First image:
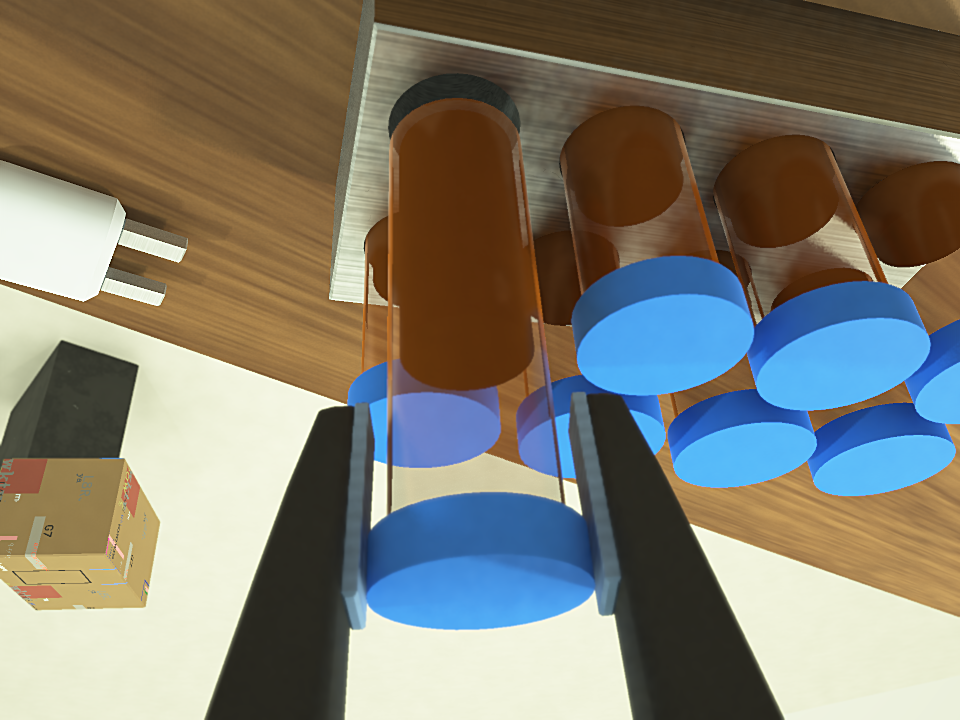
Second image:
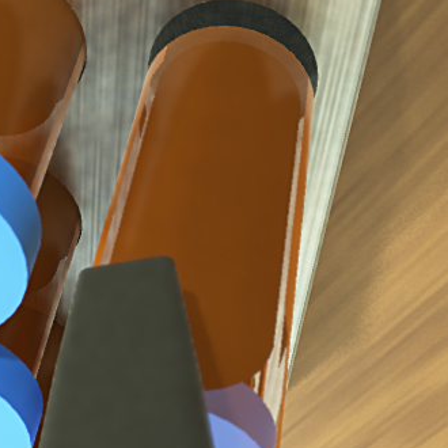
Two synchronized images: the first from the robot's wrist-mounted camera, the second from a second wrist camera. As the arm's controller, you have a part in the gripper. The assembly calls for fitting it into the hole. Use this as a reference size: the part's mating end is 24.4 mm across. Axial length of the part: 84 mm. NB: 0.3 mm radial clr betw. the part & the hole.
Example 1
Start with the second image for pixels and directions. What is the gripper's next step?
It's lined up and straight, so slide it straight in.
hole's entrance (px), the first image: [454, 129]
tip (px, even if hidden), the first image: [455, 148]
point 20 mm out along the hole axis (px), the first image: [458, 205]
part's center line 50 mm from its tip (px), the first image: [468, 374]
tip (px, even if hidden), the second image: [228, 97]
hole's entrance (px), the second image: [232, 76]
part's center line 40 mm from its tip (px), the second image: [191, 292]
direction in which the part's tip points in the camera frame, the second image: [0.14, -0.72, 0.68]
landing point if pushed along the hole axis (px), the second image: [233, 75]
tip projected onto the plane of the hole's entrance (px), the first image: [454, 128]
